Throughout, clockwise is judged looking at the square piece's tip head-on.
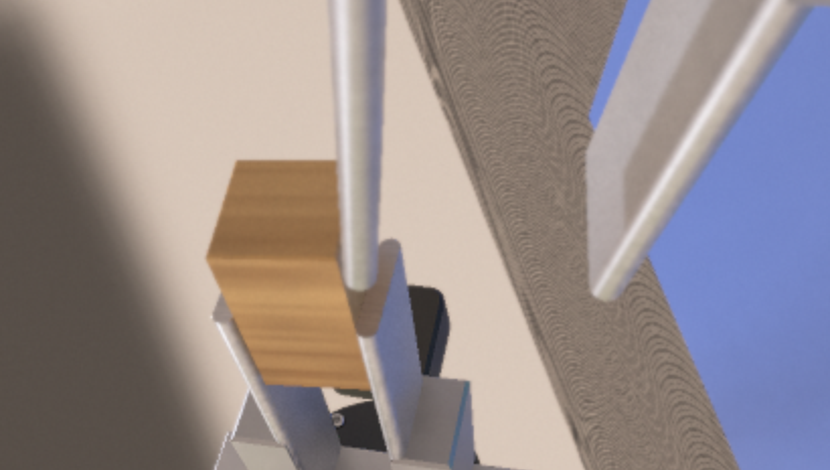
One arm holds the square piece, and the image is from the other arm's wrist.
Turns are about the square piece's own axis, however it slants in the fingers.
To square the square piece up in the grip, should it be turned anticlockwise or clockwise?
clockwise
